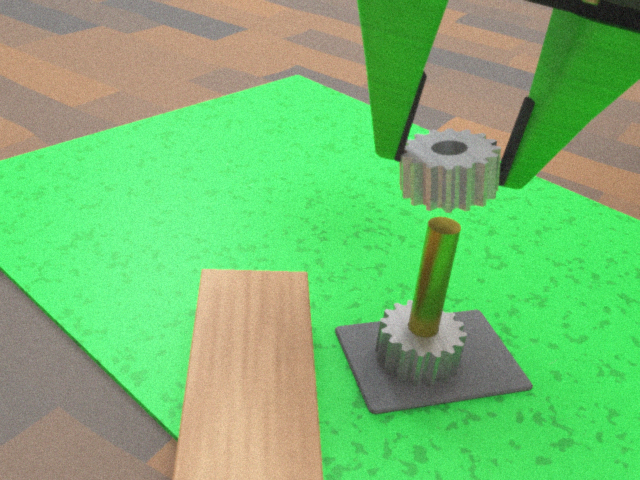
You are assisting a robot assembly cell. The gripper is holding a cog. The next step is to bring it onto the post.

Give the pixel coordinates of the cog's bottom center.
(448, 189)
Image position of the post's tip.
(444, 225)
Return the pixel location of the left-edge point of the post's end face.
(427, 222)
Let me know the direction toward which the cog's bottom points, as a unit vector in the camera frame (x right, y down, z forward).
[0.08, 0.85, 0.51]
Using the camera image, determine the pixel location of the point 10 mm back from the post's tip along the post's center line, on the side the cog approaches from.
(449, 200)
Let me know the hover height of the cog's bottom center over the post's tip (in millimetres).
11.5
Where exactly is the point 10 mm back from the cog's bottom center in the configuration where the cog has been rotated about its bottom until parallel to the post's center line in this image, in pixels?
(453, 162)
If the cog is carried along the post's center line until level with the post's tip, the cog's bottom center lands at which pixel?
(442, 218)
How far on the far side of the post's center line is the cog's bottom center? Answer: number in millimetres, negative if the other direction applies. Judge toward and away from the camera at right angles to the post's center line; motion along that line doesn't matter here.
+4.6
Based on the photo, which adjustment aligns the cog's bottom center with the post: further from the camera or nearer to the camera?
nearer
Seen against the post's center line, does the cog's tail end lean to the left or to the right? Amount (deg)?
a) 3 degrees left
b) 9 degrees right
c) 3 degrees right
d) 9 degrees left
d
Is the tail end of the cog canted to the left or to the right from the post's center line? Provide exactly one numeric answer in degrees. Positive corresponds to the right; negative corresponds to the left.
-9
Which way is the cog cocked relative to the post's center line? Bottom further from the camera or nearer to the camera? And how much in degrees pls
0 degrees
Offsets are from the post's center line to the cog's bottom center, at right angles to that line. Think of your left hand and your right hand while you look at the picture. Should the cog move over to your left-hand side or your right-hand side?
It should move over to the right-hand side.
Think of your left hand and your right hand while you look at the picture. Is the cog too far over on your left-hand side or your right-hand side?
It's too far over on the left-hand side.
